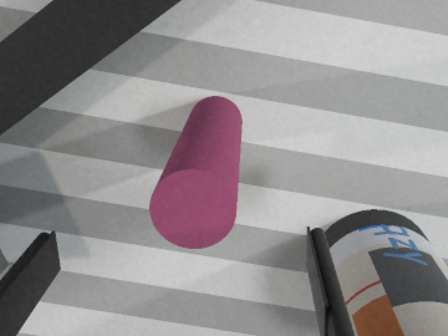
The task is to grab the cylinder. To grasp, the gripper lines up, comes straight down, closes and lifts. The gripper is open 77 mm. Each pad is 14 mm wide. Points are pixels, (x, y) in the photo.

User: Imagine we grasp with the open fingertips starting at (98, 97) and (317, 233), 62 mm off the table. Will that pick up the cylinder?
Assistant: Yes
